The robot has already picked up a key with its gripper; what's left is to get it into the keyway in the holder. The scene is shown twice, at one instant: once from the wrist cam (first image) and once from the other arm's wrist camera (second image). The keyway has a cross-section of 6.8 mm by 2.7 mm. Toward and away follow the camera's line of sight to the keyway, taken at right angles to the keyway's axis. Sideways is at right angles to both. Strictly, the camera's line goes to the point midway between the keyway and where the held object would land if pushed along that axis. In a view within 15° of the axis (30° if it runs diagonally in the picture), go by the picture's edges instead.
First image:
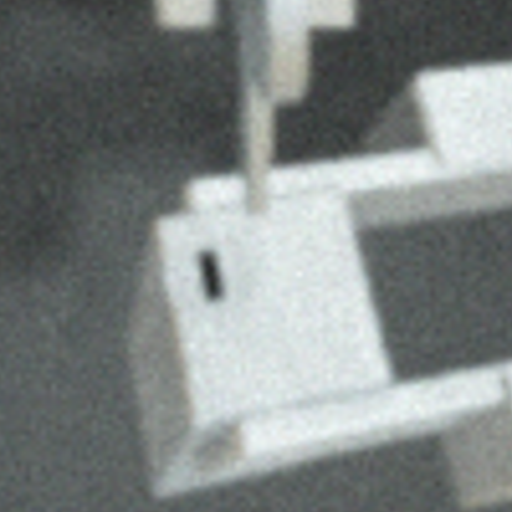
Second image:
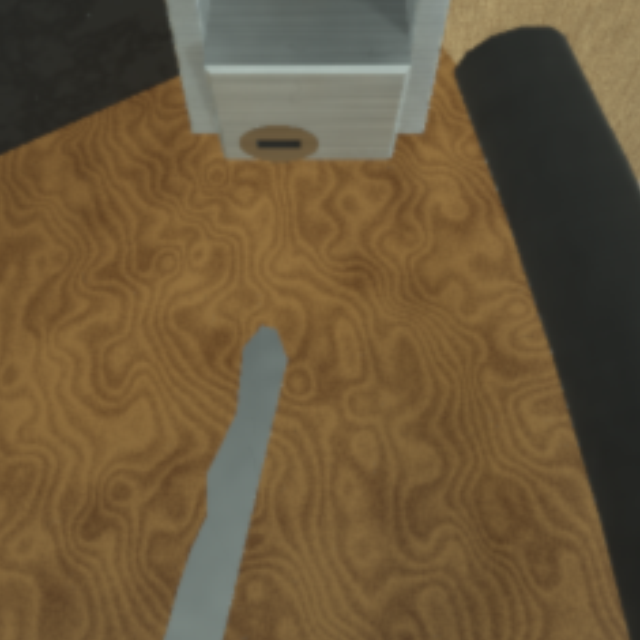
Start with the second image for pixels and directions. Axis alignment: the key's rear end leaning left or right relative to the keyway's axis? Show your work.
Tip at x=269, y=328
30 mm back along its center line: x=195, y=624
If it were straight, that would be at x=260, y=637
The difference has a component of 65.8 px left
At about 9.72 px/mm, that's 65.8 / 9.72 = 6.8 mm
Its rear end leans asin(6.8 / 30) = 13° that way, so its tip points right
Answer: Left
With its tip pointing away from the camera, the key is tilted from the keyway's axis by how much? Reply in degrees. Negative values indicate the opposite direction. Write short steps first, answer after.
If it were straight, the key would be seen about 77° from end-on
It's seen about 82° from end-on
Its rear end leans 82 - 77 = 5° away from the camera, so its tip points towards the camera
Answer: -5
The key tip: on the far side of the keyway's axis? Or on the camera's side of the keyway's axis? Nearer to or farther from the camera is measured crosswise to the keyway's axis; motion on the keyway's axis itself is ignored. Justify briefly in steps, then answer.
The second image: tip at x=269, y=328, keyway at x=279, y=144
The first image: tip at x=253, y=206, keyway at x=210, y=275
Let g be the gap along the axis, d the offset away from the second image's camera, and s the offset to the right in the second image
s ≈ -0.6 mm
In the second image it looks 23.1 mm out along the axis: 0.89 g + 0.46 d = 23.1
In the first image it looks 1.9 mm across the axis (right is positive): -0.87 d + 0.49 s = 1.9
Solving: g = 27.3 mm, d = -2.5 mm
Answer: Camera's side
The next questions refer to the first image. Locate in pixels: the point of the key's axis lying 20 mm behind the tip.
x=254, y=109
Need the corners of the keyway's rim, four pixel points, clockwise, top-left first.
x=195, y=251, x=215, y=247, x=226, y=298, x=205, y=302
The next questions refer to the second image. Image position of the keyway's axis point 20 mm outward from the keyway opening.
x=275, y=276
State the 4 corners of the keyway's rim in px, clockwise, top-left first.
x=256, y=139, x=301, y=139, x=301, y=148, x=257, y=148
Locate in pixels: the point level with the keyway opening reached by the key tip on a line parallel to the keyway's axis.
x=275, y=136
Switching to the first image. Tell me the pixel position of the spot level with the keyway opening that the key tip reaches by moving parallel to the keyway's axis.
x=228, y=267
